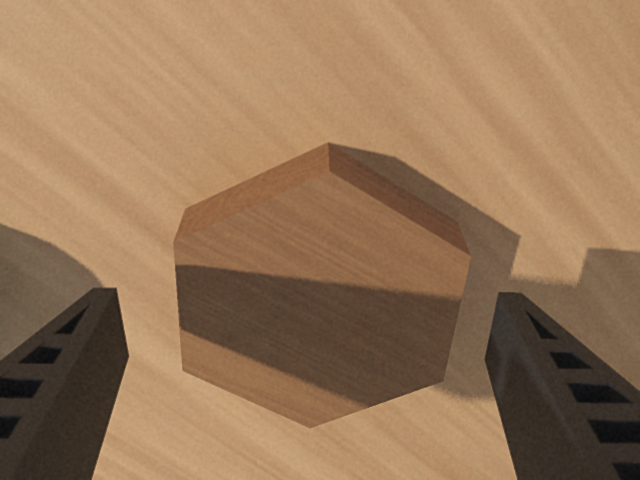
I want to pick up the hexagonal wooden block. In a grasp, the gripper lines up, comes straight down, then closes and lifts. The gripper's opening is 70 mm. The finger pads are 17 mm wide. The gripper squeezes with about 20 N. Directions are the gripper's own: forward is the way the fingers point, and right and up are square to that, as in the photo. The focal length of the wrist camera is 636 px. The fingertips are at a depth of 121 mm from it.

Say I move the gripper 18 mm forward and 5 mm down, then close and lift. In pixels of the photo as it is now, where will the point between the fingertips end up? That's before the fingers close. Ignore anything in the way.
(309, 288)

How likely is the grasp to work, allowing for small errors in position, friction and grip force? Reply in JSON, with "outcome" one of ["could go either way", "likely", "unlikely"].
{"outcome": "likely"}
